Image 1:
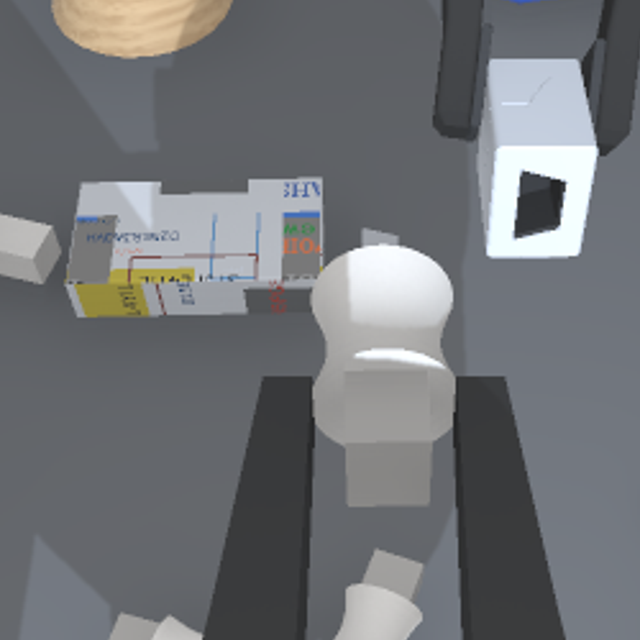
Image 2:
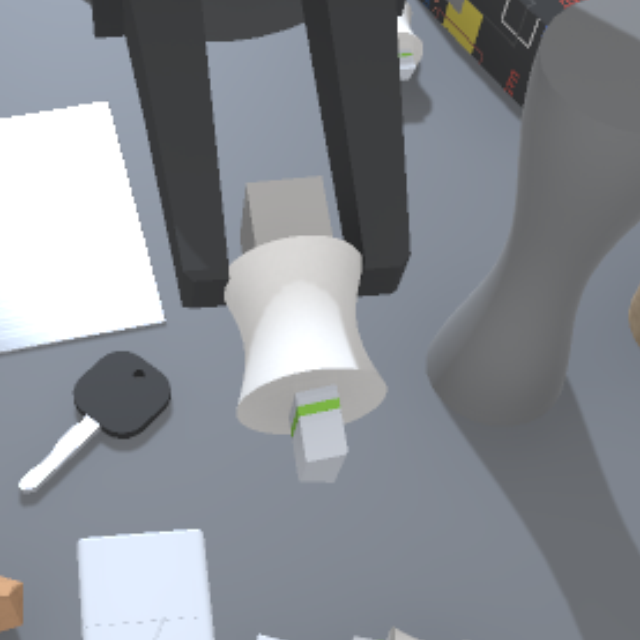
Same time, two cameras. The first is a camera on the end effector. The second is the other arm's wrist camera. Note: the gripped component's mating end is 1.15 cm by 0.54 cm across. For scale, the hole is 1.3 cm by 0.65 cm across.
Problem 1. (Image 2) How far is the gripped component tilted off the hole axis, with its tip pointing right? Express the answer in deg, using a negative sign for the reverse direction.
1
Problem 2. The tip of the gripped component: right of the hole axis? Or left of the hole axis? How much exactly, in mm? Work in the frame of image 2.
26 mm right
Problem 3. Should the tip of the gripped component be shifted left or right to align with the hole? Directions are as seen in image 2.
left
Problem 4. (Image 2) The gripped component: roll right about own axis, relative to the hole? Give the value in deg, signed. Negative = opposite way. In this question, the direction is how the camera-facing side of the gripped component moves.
0
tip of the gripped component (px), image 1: x=380, y=255
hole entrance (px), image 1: x=539, y=205
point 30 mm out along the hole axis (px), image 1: x=560, y=340
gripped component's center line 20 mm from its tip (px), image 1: x=383, y=348
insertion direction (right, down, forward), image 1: [-0.01, -0.78, 0.63]
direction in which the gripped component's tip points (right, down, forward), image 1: [-0.03, -0.77, 0.64]
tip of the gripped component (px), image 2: x=321, y=470
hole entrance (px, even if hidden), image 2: x=141, y=558
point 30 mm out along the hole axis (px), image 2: x=125, y=359
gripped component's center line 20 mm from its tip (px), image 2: x=300, y=342
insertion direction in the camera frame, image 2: [0.08, 0.94, -0.34]
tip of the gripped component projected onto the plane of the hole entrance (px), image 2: x=332, y=544
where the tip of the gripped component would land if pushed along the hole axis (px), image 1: x=379, y=210
